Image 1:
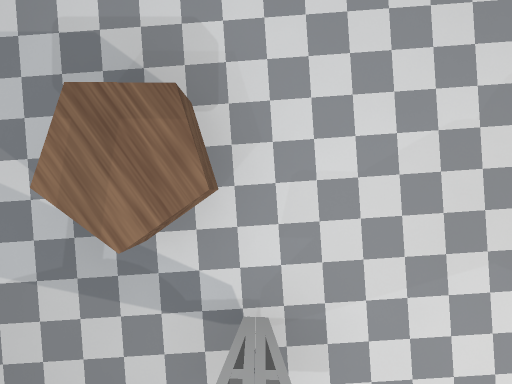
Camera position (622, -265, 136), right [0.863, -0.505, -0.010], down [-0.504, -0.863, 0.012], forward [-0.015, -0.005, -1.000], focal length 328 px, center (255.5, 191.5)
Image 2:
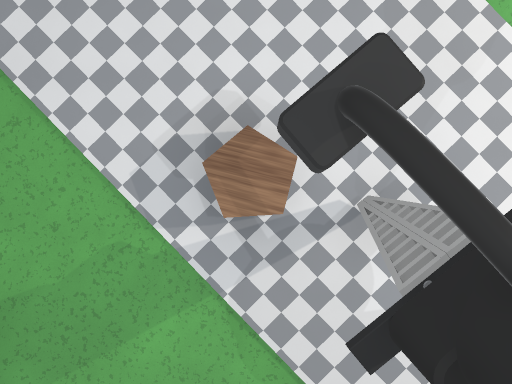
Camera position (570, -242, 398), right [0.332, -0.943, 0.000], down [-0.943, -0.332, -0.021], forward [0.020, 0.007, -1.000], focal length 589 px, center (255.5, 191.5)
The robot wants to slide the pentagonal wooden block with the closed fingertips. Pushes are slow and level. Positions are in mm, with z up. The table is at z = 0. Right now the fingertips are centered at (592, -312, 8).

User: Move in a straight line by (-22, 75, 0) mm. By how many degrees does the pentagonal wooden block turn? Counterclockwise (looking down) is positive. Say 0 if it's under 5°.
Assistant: -36
